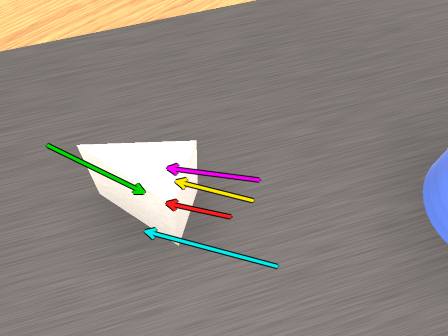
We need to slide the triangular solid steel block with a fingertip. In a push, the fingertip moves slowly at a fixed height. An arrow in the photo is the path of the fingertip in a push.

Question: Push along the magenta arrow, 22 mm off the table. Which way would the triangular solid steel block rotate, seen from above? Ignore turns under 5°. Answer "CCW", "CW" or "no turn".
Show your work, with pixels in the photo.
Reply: The push goes from [258, 179] to [168, 168].
In the photo, it goes mostly left.
The center of mass is at [153, 188].
The push's line passes above the center of mass.
Pushing left, above the center of mass, turns it counterclockwise.
Answer: CCW
